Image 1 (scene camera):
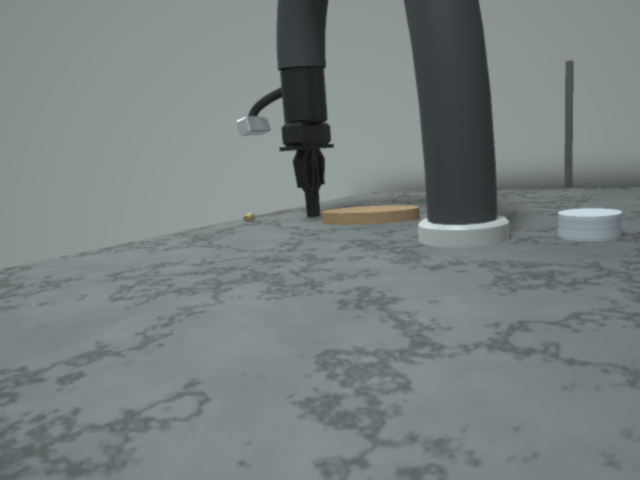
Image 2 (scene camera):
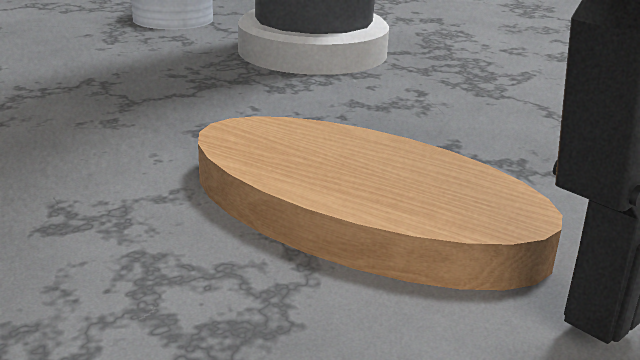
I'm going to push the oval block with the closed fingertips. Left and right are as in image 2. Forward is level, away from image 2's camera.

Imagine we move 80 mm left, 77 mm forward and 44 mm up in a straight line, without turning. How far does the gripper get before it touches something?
About 21 mm
